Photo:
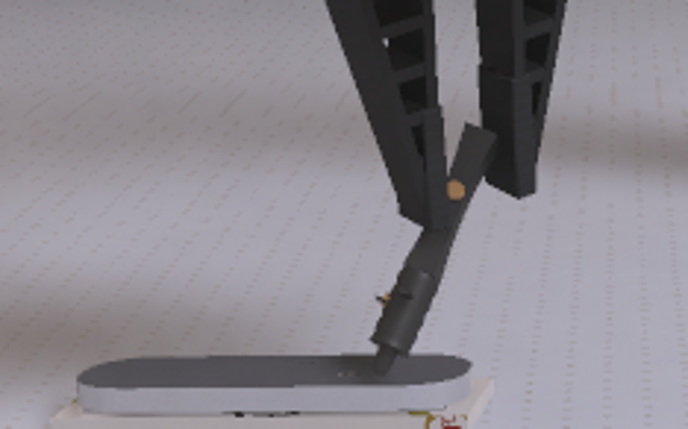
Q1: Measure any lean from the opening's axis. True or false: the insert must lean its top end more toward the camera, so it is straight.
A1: True

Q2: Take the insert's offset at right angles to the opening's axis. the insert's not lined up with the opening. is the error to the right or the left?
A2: to the right

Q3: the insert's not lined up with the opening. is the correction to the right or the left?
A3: to the left

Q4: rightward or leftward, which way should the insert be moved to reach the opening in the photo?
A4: leftward

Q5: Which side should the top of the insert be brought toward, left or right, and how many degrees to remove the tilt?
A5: Left, 27°
